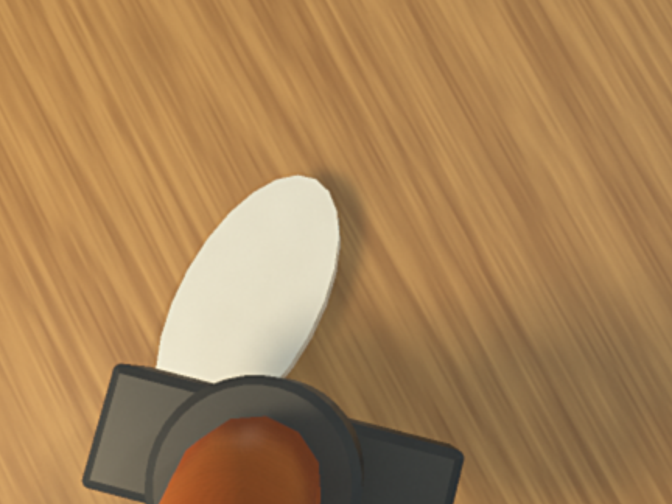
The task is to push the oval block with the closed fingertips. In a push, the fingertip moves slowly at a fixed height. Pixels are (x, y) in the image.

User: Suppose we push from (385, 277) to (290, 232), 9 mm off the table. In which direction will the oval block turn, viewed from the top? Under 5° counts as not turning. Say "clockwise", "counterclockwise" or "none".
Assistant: counterclockwise
